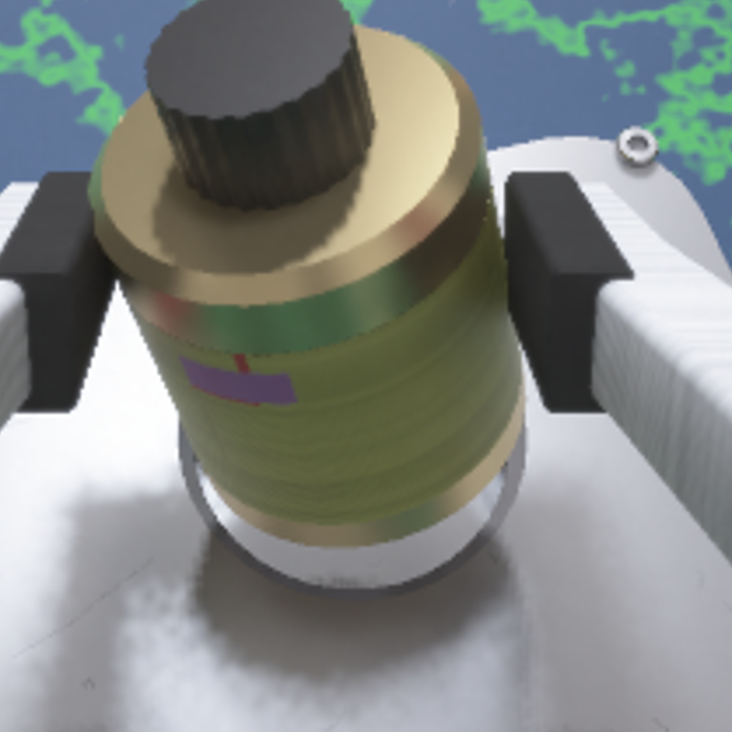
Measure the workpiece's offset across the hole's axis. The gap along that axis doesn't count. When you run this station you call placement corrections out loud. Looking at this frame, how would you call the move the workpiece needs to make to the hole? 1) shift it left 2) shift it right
1

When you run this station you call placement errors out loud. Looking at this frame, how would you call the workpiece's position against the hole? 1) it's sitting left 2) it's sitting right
2

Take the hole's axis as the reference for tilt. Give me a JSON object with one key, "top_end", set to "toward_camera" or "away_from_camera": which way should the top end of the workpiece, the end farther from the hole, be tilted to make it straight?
{"top_end": "toward_camera"}

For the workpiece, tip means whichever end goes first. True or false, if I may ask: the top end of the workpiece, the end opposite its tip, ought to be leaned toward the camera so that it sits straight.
True

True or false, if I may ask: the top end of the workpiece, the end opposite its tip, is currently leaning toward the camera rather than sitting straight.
False

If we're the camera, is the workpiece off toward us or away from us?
toward us

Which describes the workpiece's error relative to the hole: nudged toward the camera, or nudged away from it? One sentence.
It's nudged toward the camera.

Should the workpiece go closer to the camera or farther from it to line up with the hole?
Farther

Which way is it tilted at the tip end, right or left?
right
